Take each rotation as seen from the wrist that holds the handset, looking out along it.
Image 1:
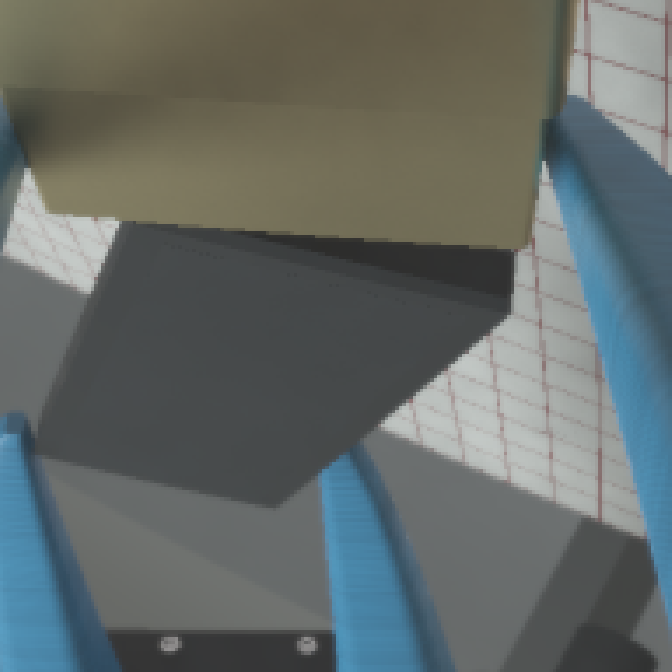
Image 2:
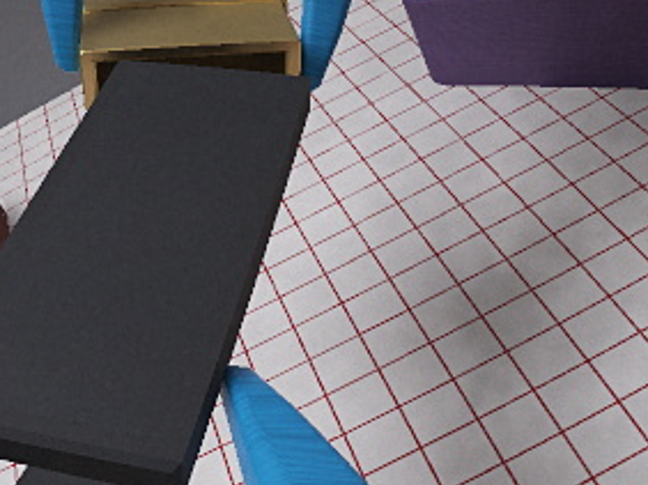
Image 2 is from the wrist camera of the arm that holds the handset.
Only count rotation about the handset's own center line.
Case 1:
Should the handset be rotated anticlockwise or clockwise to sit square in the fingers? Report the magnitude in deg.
Clockwise, 8°
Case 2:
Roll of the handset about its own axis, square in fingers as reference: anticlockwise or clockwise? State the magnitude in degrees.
Anticlockwise, 8°
